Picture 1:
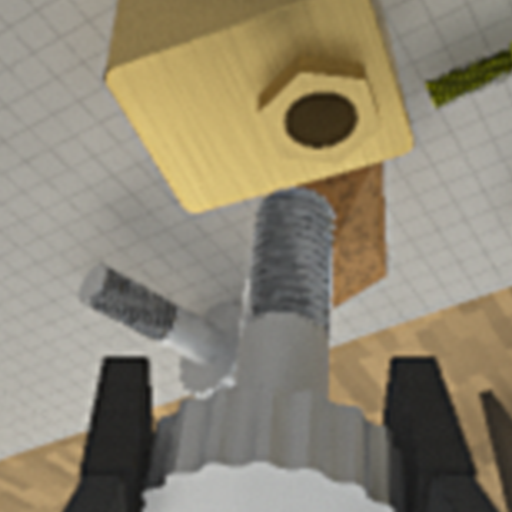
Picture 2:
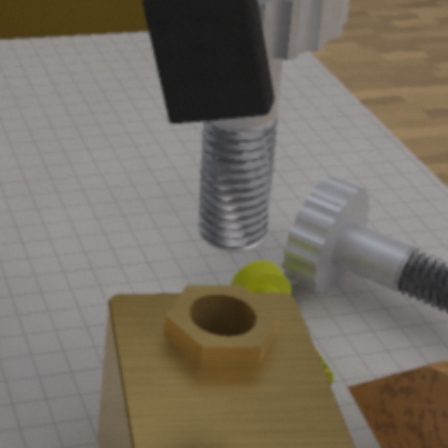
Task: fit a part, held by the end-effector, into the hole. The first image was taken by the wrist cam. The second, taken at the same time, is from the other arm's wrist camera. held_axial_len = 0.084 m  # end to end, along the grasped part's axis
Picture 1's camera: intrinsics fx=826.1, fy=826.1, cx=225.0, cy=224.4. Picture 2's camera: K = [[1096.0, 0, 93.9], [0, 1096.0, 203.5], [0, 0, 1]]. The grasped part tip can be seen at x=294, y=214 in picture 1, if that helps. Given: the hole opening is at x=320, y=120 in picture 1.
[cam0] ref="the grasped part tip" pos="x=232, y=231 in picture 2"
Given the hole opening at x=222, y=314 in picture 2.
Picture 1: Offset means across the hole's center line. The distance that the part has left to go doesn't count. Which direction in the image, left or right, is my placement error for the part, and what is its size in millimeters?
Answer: Left, 9.1 mm
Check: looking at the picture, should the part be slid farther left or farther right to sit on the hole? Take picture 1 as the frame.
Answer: Farther right
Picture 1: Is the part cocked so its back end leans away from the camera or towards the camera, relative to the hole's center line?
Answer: Towards
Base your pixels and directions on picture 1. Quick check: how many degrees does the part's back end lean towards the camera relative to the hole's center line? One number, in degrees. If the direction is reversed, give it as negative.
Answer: +4
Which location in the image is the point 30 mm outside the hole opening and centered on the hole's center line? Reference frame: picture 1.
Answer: x=329, y=195
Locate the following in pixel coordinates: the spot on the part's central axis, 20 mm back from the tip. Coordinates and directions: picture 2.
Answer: x=236, y=174
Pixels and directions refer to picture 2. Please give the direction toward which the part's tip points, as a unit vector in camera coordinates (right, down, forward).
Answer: [0.02, 0.79, 0.61]
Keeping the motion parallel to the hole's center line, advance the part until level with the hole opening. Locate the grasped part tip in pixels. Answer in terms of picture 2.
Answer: x=217, y=332
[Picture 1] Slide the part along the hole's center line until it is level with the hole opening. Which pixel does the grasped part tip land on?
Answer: x=287, y=121
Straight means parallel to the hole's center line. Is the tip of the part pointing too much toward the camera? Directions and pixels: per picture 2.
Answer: No
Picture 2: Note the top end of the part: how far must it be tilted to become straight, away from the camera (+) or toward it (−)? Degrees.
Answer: 6°
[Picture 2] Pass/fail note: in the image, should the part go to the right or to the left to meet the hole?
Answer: To the right
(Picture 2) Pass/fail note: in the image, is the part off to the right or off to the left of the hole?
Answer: Off to the left
